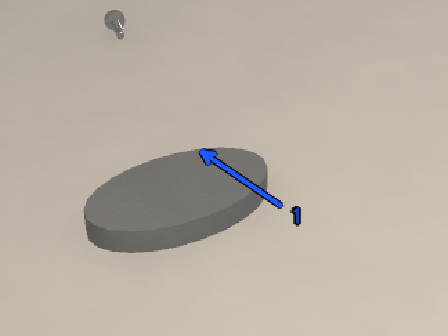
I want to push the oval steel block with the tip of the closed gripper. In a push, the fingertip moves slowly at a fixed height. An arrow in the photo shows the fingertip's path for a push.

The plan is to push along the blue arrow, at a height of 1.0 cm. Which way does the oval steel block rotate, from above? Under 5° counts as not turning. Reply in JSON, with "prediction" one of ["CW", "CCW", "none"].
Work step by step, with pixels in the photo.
The push goes from (280, 205) to (202, 152).
In the photo, it goes mostly left.
The center of mass is at (177, 198).
The push's line passes above the center of mass.
Pushing left, above the center of mass, turns it counterclockwise.
Answer: {"prediction": "CCW"}
